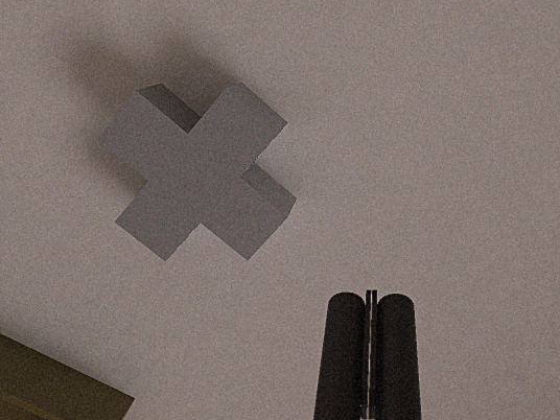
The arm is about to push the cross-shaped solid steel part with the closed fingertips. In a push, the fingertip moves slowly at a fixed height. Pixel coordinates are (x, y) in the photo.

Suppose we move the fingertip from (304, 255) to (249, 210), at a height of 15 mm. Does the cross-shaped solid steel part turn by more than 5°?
No.
